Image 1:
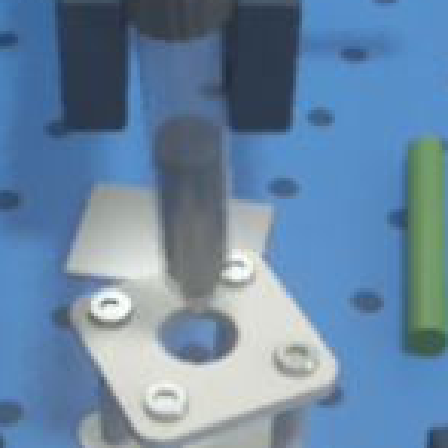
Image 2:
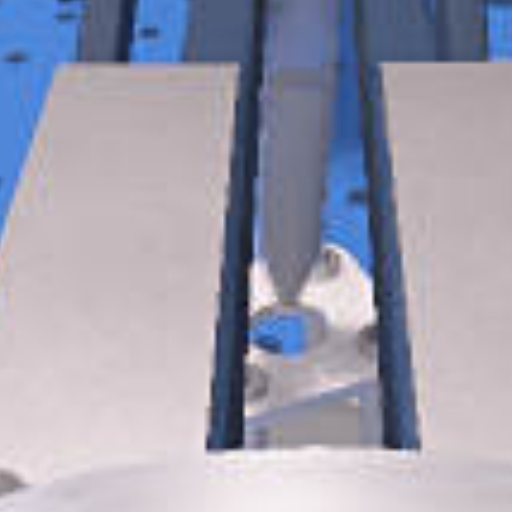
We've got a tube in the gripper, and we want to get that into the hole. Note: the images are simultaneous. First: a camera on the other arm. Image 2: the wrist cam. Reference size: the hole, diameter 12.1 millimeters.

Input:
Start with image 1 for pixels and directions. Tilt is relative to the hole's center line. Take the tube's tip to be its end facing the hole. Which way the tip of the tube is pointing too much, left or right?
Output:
It points too much to the right.
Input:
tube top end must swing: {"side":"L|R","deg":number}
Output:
{"side":"R","deg":3}
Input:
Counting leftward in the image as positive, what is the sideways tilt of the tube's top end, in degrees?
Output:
3°
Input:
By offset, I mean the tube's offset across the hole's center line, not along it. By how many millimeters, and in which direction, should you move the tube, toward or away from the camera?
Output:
1.2 mm toward the camera
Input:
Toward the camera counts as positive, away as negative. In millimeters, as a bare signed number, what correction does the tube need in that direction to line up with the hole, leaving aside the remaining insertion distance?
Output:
1.2
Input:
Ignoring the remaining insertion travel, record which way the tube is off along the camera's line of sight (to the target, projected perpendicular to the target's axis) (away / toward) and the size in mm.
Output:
Away, 1.2 mm
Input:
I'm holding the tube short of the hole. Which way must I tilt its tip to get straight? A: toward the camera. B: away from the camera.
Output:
A
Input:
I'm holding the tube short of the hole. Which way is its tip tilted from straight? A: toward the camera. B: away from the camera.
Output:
B
